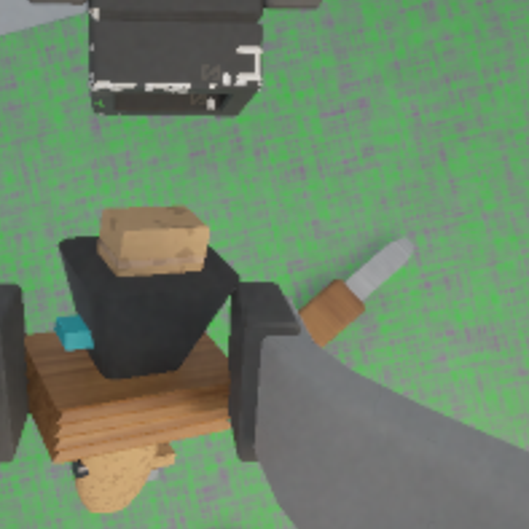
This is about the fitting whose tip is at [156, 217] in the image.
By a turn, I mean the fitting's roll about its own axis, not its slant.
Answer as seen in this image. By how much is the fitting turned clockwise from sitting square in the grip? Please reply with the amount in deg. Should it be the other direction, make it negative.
-25

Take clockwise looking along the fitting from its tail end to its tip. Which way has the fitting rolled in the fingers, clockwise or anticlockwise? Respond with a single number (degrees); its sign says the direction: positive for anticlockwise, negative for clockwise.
-25

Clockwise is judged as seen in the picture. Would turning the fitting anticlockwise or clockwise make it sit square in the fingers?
clockwise
